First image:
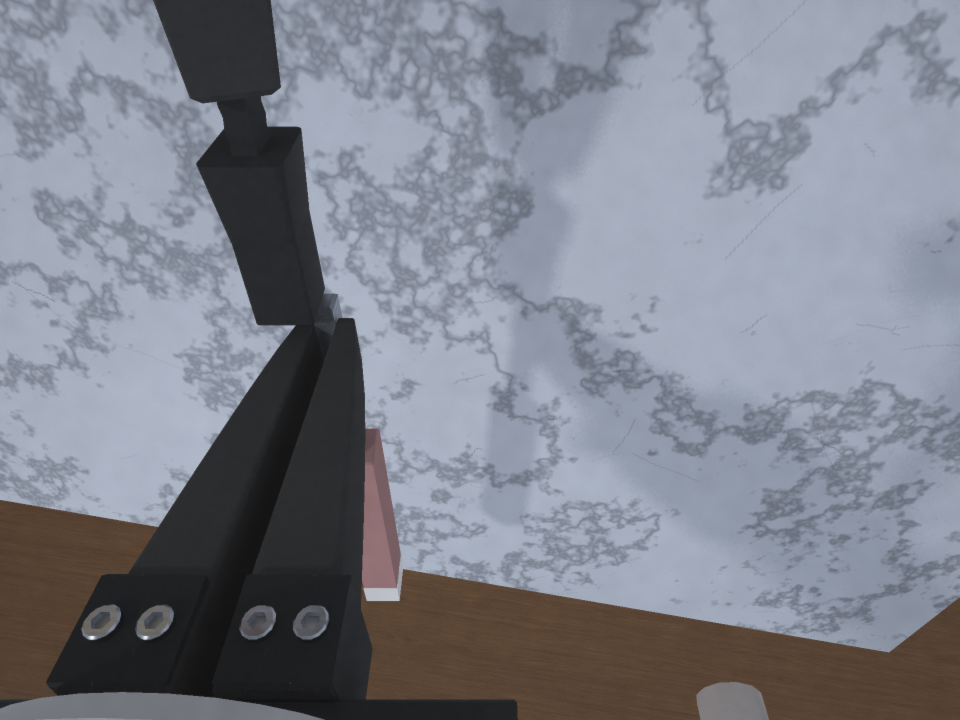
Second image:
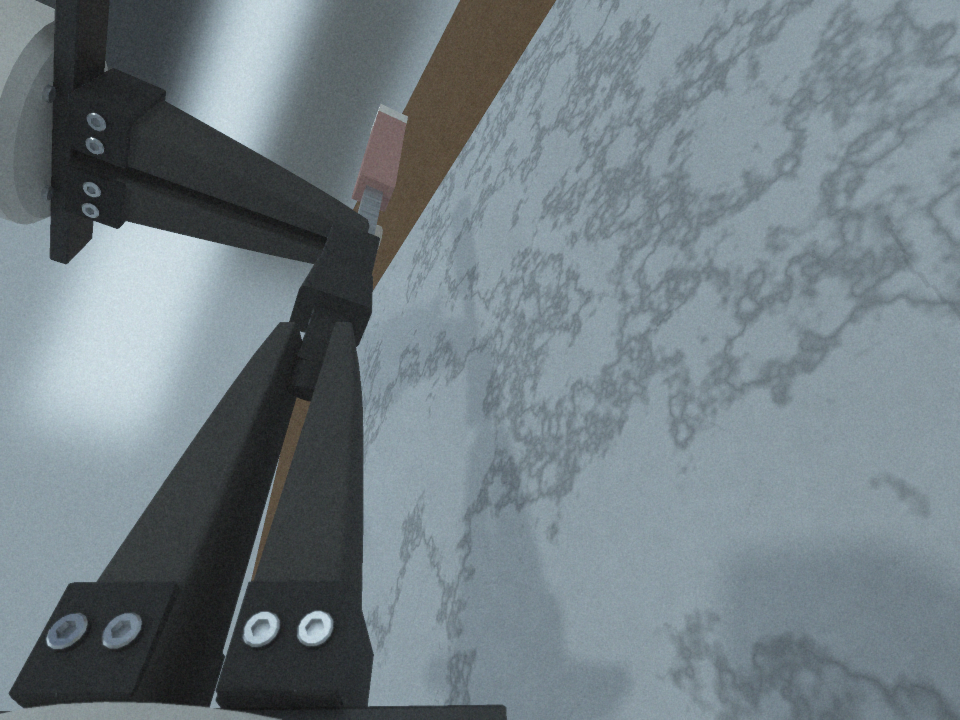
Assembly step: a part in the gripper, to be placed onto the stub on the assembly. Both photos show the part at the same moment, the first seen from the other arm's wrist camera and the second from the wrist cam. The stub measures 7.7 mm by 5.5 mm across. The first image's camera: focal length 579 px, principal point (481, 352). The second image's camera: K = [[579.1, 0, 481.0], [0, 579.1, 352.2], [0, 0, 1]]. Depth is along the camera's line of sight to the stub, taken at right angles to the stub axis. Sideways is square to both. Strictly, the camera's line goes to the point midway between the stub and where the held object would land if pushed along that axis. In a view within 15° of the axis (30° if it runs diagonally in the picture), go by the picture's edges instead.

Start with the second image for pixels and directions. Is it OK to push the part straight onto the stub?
Not yet. Shift the part 3 mm right and 8 mm to the far side. Then slide it straight on.
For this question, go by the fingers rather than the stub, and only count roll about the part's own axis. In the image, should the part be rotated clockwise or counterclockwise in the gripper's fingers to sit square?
counterclockwise
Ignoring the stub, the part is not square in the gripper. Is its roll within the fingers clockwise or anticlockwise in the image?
Clockwise
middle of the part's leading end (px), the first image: (292, 305)
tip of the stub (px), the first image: (324, 300)
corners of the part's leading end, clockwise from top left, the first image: (271, 287), (325, 287), (314, 326), (255, 326)
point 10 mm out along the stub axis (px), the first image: (317, 267)
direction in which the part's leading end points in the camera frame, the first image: [-0.02, 0.75, 0.67]
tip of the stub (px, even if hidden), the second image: (356, 264)
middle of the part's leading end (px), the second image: (351, 245)
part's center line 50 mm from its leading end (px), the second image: (324, 335)
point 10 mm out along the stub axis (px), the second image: (352, 279)
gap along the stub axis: 1 mm
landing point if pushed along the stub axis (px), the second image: (352, 244)
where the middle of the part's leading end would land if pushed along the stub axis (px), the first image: (293, 308)
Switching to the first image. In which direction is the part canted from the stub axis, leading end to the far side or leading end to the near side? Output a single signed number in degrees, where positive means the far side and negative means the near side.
1
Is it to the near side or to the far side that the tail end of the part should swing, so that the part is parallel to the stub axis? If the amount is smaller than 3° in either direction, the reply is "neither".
neither
